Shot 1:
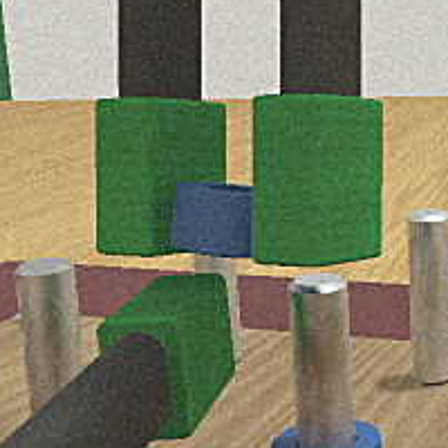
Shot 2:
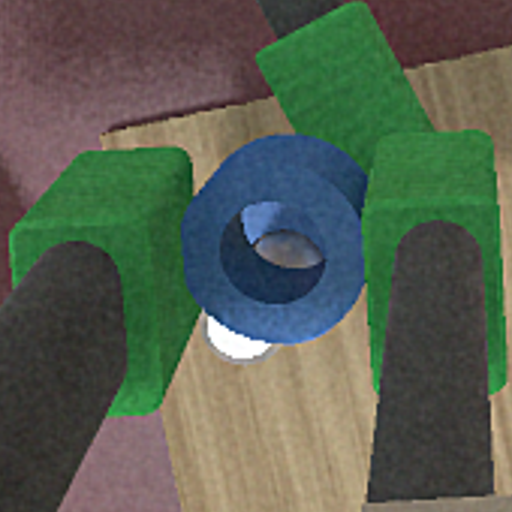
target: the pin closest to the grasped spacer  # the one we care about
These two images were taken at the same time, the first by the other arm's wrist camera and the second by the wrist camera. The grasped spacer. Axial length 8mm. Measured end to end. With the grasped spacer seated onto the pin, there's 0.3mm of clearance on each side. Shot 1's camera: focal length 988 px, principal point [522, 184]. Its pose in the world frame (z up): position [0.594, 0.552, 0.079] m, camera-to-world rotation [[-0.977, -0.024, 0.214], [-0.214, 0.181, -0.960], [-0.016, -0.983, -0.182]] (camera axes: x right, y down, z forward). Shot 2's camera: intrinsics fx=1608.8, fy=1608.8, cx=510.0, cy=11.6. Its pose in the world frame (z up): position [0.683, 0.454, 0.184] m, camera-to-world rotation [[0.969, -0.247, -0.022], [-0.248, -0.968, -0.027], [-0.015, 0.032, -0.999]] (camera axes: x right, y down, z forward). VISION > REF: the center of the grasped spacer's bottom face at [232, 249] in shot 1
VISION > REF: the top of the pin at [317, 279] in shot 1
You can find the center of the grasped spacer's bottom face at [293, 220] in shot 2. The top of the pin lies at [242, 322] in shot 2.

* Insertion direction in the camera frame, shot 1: [0.02, 0.98, 0.18]
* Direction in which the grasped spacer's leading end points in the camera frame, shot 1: [-0.12, 0.99, 0.05]
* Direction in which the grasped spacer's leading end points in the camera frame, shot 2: [0.07, -0.21, 0.97]
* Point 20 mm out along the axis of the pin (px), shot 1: [309, 135]
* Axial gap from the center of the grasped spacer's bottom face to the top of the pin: 6.0 mm
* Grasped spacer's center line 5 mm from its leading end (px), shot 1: [236, 211]
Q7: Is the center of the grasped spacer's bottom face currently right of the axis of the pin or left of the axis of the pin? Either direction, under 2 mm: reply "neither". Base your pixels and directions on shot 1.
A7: Left
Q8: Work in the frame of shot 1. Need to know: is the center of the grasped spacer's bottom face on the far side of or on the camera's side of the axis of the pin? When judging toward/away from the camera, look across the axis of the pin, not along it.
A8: Camera's side
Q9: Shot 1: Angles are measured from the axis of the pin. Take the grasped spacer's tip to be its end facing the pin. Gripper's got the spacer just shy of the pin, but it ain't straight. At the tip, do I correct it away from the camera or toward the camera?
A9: Away
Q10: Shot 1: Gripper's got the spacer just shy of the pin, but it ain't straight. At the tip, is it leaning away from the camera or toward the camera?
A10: Toward
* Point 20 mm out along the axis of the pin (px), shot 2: [195, 381]
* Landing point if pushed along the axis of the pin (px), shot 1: [235, 294]
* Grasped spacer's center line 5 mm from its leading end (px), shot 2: [280, 240]
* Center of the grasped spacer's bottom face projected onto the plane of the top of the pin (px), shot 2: [303, 209]
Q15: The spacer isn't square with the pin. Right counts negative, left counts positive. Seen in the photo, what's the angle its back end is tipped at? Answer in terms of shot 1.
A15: -9°
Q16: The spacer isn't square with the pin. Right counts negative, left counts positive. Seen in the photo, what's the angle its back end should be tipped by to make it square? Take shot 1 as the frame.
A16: 9°
